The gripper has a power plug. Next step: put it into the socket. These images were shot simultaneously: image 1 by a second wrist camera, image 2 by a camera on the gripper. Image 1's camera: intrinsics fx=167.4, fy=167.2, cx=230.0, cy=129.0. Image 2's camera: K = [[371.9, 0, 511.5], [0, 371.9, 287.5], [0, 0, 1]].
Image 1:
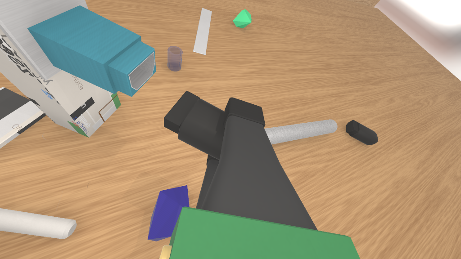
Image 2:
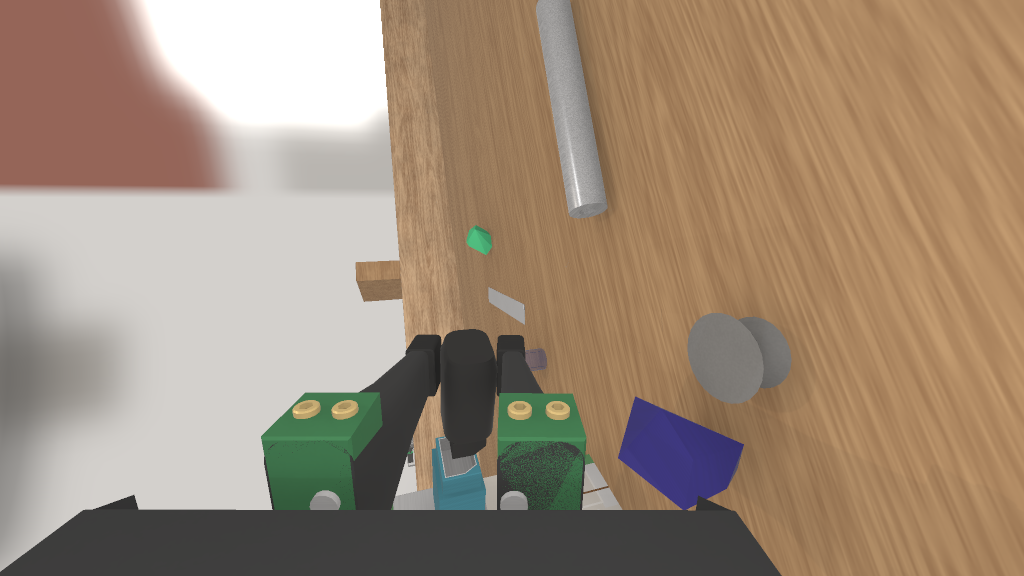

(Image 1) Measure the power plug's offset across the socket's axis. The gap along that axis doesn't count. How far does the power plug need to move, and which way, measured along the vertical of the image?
12.2 mm toward the top
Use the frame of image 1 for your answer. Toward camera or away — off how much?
7.9 mm toward the camera.
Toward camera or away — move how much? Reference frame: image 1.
7.9 mm away from the camera.
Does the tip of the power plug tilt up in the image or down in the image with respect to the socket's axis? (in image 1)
up
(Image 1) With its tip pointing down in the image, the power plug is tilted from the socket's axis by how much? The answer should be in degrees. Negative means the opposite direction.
-3
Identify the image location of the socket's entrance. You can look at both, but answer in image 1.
(143, 72)
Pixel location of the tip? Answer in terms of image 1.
(175, 110)
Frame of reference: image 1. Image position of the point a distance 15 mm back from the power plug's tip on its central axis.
(198, 123)
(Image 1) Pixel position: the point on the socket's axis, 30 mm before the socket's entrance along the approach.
(189, 95)
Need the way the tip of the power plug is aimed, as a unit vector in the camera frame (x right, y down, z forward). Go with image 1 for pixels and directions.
[-0.88, -0.47, -0.07]
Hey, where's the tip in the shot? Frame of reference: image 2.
(465, 434)
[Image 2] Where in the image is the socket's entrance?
(457, 454)
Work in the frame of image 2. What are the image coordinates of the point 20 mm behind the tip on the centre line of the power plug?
(466, 400)
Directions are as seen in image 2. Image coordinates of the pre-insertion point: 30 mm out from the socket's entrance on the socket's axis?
(457, 407)
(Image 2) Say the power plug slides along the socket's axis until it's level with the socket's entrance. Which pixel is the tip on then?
(464, 478)
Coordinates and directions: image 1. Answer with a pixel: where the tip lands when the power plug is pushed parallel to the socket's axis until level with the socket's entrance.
(128, 89)
